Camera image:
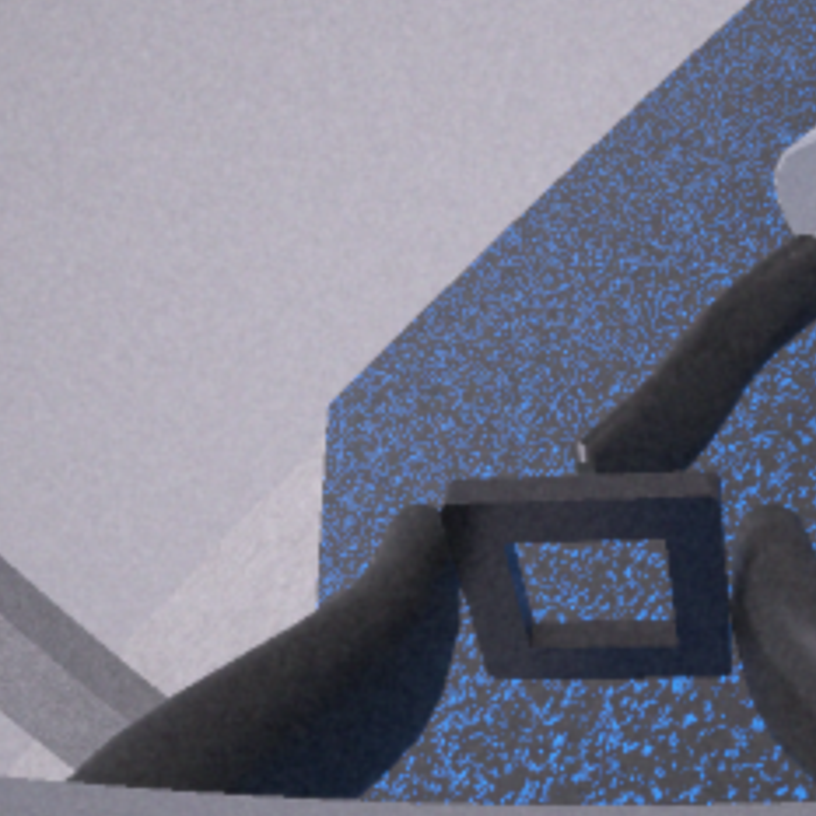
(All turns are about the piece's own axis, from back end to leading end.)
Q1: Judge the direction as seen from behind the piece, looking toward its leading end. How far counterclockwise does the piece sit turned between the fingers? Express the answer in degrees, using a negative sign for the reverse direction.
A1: 7
